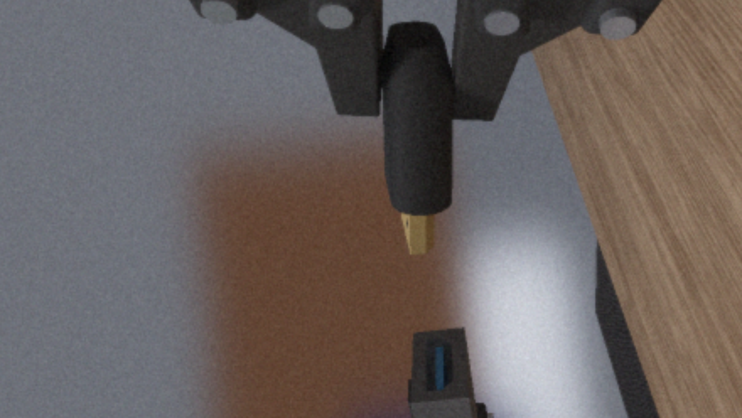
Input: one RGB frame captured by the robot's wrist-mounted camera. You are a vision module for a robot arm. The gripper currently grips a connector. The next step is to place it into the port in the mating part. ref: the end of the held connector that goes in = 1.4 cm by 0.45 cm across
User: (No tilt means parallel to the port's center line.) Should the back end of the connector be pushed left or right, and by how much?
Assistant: Left, 8°
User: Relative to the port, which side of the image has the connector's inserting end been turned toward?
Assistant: Left
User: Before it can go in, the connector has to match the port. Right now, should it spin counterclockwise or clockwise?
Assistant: clockwise
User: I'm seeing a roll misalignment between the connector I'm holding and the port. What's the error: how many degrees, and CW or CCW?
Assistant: 8° CCW
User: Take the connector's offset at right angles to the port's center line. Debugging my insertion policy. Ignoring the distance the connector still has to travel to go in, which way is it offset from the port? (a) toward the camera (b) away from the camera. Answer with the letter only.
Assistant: b
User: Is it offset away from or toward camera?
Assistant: Away
